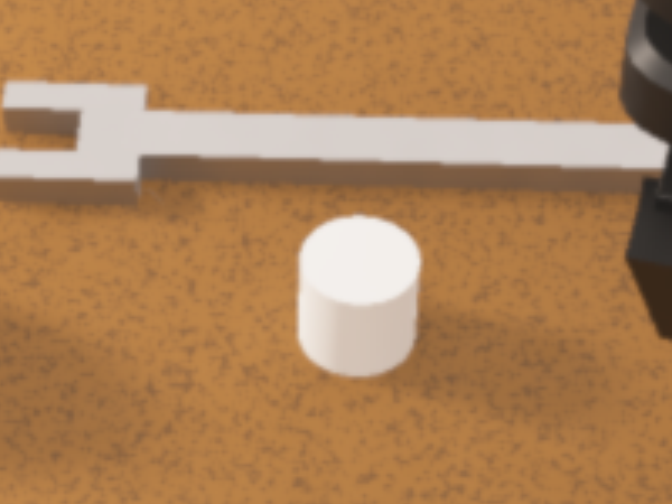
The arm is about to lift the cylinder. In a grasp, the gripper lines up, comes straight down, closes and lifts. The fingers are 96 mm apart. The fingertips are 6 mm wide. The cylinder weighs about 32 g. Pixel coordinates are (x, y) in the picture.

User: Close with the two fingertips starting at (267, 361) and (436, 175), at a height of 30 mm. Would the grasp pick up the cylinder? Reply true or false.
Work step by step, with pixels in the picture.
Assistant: Way in: clear.
The fingers overlap it by 4 mm from their tips.
Width at the pads: 36 mm
Once gripped, the pads press on it head-on.
Weight: about 32 g
Center of mass: (358, 296), 2 mm horizontally from the middle of where it's gripped
The pads can hold that.
Answer: true
